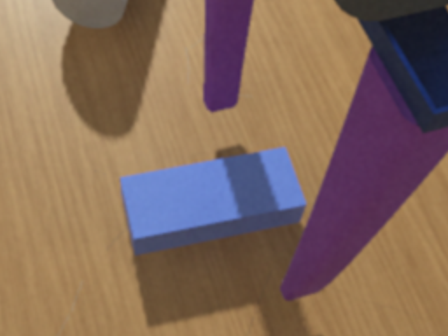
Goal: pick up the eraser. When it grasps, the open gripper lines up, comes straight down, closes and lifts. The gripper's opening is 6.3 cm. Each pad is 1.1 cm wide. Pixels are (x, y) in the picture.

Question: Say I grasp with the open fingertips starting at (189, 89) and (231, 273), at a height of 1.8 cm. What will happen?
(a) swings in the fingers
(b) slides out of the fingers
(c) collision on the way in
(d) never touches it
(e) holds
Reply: d
